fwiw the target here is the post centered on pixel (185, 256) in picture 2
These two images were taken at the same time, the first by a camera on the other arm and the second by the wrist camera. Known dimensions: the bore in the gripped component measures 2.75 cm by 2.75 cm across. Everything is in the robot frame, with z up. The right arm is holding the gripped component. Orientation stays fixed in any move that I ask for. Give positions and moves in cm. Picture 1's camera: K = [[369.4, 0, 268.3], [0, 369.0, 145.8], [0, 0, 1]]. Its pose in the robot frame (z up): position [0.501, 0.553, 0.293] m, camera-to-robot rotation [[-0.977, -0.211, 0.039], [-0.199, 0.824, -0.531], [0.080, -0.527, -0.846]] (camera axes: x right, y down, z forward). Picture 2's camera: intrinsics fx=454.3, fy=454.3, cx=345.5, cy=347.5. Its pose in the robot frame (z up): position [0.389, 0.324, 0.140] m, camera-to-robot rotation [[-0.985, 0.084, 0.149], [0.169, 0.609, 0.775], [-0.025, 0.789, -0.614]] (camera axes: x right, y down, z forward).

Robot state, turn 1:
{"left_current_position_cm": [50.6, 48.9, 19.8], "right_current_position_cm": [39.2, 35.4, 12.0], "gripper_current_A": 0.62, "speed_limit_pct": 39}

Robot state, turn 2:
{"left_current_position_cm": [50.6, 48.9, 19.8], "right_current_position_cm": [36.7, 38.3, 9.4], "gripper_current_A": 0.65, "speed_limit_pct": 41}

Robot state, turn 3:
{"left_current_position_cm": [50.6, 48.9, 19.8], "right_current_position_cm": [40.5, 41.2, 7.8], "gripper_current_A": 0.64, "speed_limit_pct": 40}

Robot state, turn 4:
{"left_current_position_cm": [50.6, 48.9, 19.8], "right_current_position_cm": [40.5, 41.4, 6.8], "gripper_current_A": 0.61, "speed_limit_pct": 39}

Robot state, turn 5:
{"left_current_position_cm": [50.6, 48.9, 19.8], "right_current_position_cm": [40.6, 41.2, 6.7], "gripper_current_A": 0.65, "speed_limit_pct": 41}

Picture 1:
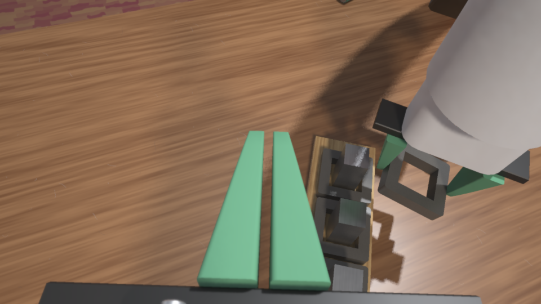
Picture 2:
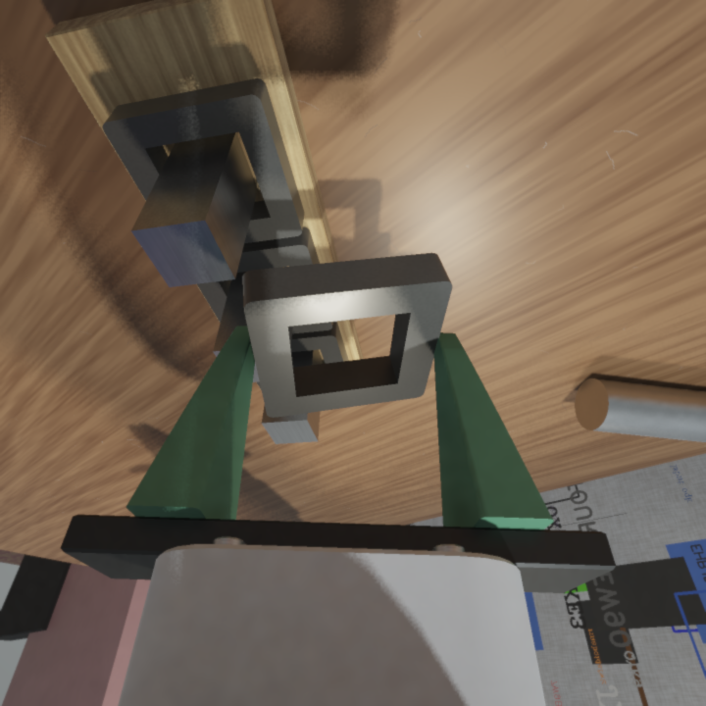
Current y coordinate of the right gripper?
41.2 cm
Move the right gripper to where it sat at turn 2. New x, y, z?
[36.7, 38.3, 9.4]
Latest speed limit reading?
41%
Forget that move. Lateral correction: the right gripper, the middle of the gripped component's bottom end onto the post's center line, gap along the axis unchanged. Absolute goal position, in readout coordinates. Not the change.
[44.3, 39.3, 6.7]
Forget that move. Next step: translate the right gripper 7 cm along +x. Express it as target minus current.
[7.0, 0.0, 0.0]
